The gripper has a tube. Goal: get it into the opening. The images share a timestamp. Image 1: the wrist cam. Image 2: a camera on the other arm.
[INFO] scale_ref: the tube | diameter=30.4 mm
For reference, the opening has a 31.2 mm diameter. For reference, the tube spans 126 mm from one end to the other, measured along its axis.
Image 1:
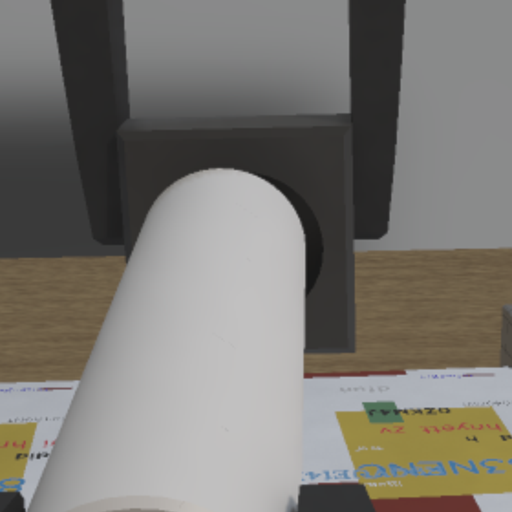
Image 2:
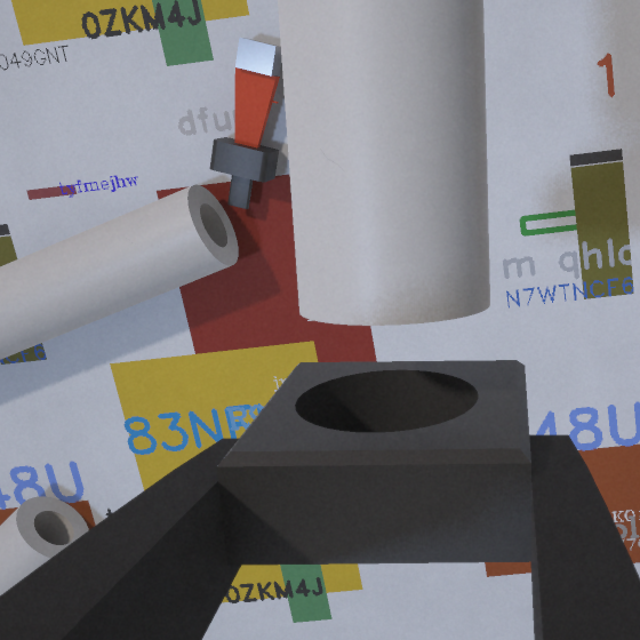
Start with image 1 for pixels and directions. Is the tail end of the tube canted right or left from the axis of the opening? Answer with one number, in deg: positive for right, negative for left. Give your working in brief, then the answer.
Tip at (223, 248)
50 mm back along its center line: (202, 349)
If it were straight, that would be at (199, 330)
The difference has a component of 2.8 px right
At about 6.67 px/mm, that's 2.8 / 6.67 = 0.4 mm
Its tail end leans asin(0.4 / 50) = 0° that way
So: 0

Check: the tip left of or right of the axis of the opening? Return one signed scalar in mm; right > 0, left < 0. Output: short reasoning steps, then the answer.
Tip at (223, 248), opening at (244, 250)
Gap along the axis ≈ 17.3 mm
Pushed straight in, it lands at (229, 227)
Its miss has a component of 14.7 px left
Scale that way ≈ 5.06 px/mm
Offset = 14.7 / 5.06 = 2.9 mm
So: -2.9

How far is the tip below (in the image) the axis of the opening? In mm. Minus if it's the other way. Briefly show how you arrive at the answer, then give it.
Tip at (223, 248), opening at (244, 250)
Gap along the axis ≈ 17.3 mm
Pushed straight in, it lands at (229, 227)
Its miss has a component of 22.6 px up in the image
Scale that way ≈ 4.93 px/mm
Offset = 22.6 / 4.93 = 4.6 mm
So: -4.6

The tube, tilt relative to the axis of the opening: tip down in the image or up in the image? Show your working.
Tip at (223, 248)
50 mm back along its center line: (202, 349)
If it were straight, that would be at (199, 330)
The difference has a component of 19.9 px down in the image
At about 6.35 px/mm, that's 19.9 / 6.35 = 3.1 mm
Its tail end leans asin(3.1 / 50) = 4° that way, so its tip points up in the image
So: up

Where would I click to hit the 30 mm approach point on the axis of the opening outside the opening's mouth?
(235, 291)

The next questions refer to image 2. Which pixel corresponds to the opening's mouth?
(388, 398)

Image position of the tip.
(396, 306)

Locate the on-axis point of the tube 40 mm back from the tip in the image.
(384, 47)

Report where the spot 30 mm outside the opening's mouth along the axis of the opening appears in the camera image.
(378, 224)

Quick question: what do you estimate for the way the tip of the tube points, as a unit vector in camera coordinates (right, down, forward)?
[0.02, 0.98, 0.21]

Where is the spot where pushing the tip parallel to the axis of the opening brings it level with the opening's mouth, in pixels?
(401, 407)

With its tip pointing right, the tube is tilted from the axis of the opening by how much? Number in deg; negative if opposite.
0
